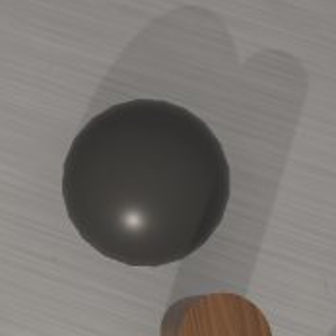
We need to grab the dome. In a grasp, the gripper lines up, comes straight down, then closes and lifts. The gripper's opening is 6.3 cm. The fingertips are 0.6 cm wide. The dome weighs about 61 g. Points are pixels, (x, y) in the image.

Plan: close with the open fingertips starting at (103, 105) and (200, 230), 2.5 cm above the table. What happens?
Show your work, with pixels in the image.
Way in: clear.
The fingers overlap it by 1.2 cm from their tips.
They meet a corner or a slope.
That's too steep for friction to hold.
Answer: It slips out of the fingers as they lift.
